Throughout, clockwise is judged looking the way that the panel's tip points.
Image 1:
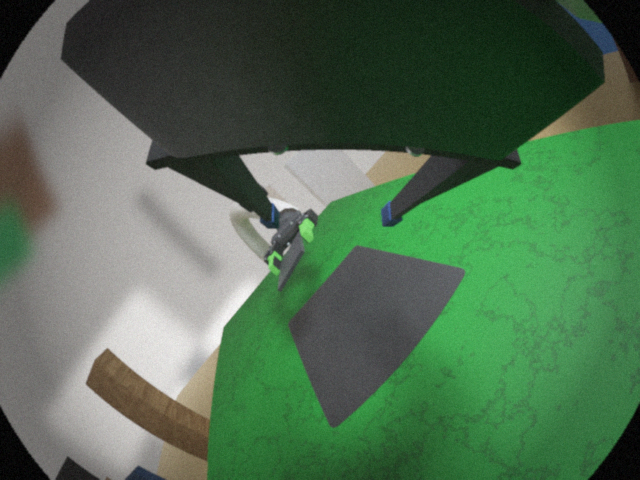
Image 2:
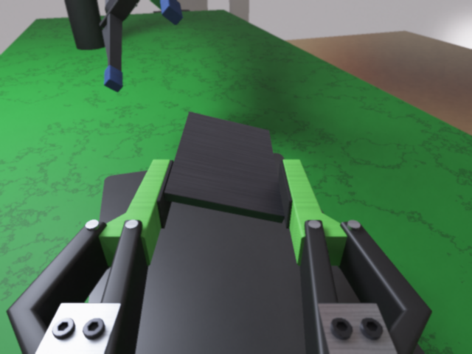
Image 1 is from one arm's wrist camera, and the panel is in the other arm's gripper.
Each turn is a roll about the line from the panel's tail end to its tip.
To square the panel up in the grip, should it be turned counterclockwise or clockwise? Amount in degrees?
Counterclockwise, 15°

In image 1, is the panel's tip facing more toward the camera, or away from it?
Toward
